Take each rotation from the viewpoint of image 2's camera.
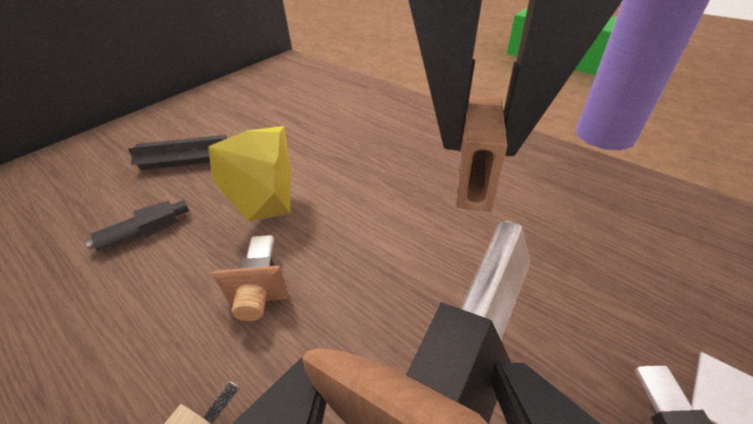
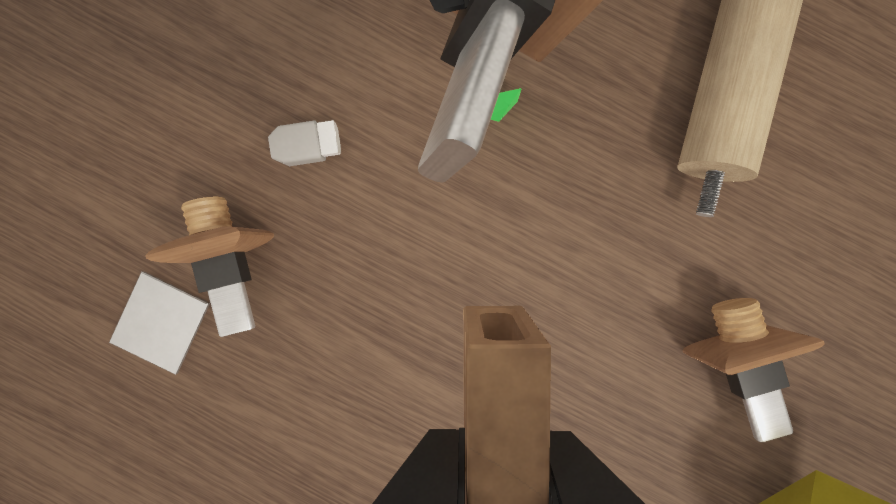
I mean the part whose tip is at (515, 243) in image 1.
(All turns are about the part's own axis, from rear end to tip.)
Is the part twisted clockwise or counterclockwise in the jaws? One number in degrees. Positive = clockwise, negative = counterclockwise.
27

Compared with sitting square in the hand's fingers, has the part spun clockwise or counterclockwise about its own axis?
Clockwise

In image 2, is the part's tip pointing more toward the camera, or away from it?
Toward
